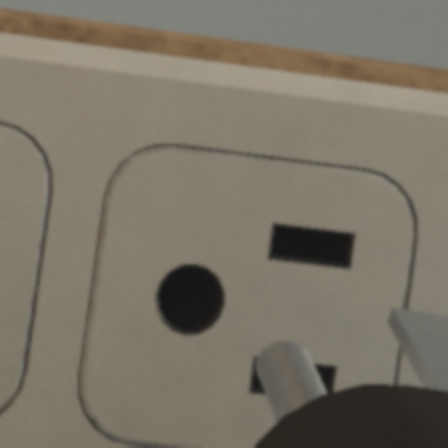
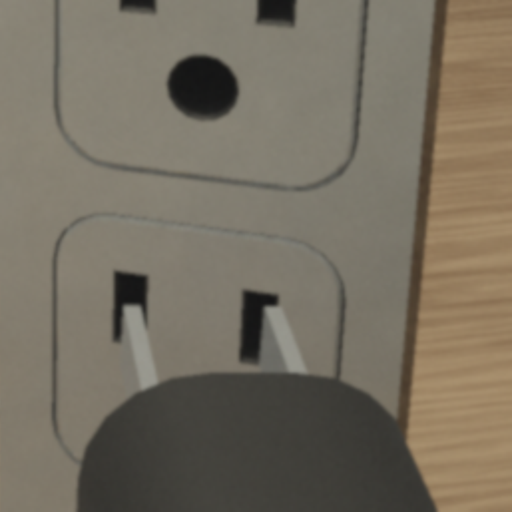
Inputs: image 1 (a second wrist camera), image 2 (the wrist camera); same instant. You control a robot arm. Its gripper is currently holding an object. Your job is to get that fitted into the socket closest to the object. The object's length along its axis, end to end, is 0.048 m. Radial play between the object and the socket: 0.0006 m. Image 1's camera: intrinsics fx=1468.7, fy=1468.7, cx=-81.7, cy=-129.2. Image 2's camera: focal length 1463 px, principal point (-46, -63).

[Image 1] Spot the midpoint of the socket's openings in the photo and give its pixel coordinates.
(250, 306)

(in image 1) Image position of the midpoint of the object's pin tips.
(345, 370)

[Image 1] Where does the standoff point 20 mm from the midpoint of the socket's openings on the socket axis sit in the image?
(331, 379)

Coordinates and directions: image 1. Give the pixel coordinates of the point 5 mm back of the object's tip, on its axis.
(364, 407)

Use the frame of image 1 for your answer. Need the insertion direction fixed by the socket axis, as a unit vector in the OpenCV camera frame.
[-0.10, 0.00, 0.99]

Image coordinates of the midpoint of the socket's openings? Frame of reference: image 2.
(191, 363)

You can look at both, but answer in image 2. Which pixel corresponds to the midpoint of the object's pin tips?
(195, 381)

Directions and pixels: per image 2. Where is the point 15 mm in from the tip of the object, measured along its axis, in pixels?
(226, 493)

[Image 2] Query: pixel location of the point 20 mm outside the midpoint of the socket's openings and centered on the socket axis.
(156, 491)

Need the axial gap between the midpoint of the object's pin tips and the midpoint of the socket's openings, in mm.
10.6 mm

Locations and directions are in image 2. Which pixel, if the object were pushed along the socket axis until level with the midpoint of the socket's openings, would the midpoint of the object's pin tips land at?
(212, 319)

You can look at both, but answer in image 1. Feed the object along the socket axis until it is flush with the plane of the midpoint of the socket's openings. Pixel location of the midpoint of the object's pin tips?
(301, 332)

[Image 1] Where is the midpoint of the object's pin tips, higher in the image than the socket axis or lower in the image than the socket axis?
lower

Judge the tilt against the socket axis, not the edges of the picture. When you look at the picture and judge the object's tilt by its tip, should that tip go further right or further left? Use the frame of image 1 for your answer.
The tip should go further left.

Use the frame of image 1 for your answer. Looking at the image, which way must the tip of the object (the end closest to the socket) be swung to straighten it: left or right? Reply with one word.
left

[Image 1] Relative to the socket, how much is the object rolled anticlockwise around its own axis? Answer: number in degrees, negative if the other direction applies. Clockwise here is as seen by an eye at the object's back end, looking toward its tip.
-2

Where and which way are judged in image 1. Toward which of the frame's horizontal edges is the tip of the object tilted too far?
Toward the top edge

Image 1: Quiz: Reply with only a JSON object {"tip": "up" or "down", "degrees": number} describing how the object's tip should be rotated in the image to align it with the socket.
{"tip": "down", "degrees": 18}

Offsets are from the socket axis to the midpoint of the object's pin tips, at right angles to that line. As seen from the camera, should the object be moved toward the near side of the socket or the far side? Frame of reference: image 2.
far

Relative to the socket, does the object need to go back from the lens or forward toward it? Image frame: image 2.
Back from the lens, 5.6 mm.
